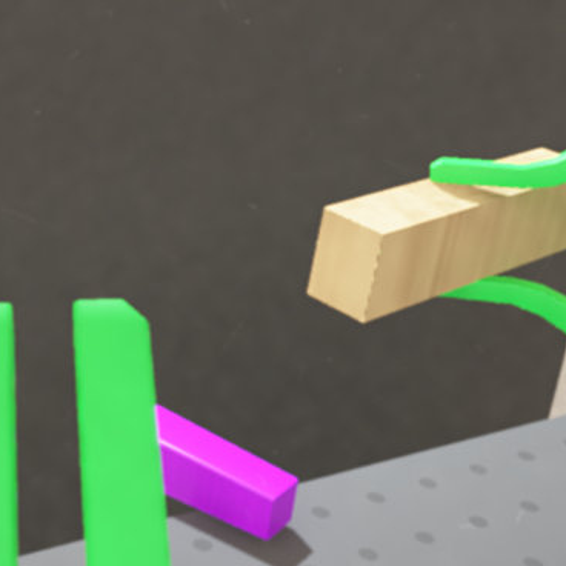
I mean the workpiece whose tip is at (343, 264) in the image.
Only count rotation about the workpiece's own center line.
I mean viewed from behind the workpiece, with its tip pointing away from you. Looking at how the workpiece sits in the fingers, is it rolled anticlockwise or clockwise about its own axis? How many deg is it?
Anticlockwise, 10°
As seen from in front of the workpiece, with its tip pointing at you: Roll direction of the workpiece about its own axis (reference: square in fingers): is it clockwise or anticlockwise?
Clockwise
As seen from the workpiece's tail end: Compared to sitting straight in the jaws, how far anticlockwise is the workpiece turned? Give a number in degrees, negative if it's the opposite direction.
10
